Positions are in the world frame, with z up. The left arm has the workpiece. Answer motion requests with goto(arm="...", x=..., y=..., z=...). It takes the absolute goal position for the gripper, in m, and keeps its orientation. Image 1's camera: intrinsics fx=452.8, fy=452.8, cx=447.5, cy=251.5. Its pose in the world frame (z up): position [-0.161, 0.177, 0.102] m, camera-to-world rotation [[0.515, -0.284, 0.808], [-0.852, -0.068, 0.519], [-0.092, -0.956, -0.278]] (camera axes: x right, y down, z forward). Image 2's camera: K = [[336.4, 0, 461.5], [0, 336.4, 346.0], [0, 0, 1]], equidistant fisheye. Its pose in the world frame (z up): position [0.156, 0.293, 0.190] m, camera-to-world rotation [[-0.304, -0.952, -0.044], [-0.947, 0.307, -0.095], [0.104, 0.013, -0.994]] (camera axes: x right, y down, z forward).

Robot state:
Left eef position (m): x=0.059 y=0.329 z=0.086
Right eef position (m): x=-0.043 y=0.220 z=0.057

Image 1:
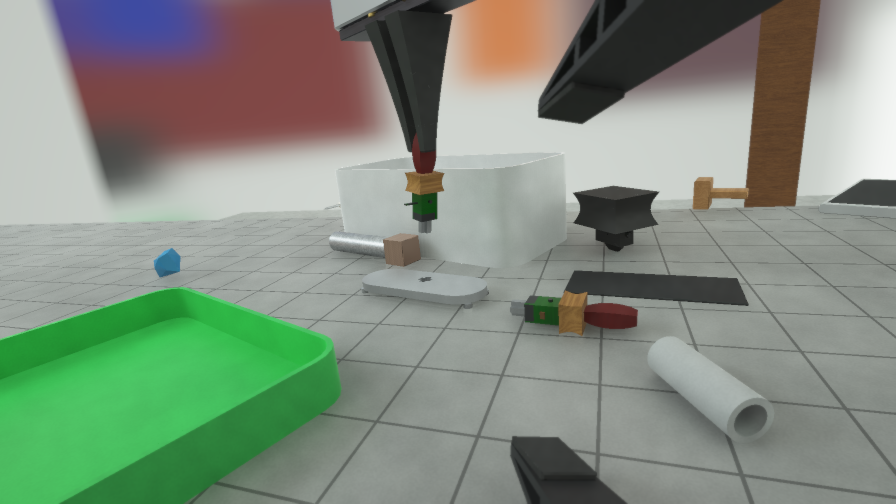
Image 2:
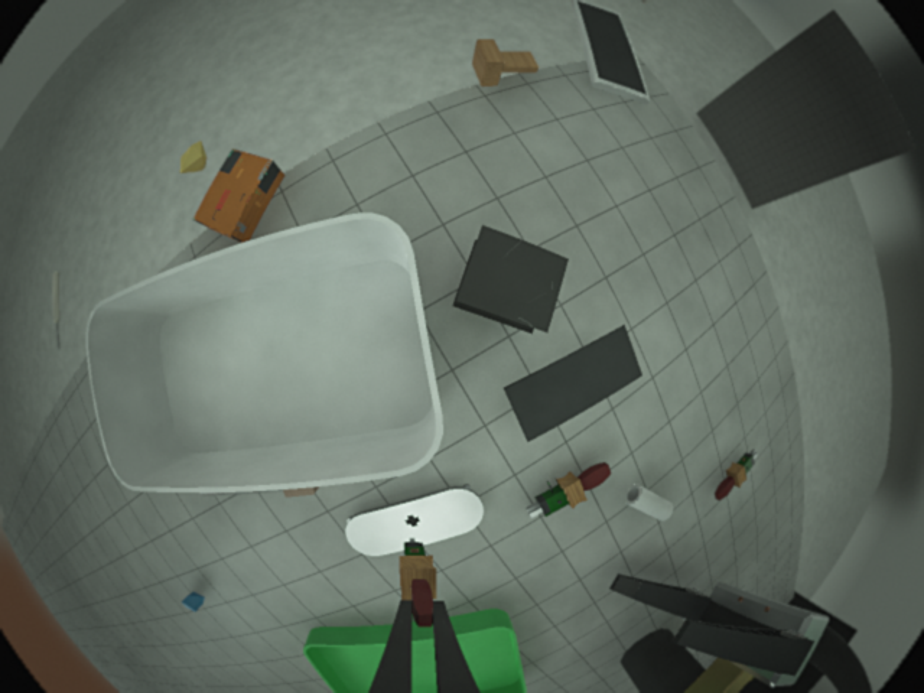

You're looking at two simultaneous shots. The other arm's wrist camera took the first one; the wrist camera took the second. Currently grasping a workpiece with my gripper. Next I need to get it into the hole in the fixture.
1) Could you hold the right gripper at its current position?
goto(arm="right", x=-0.043, y=0.220, z=0.057)
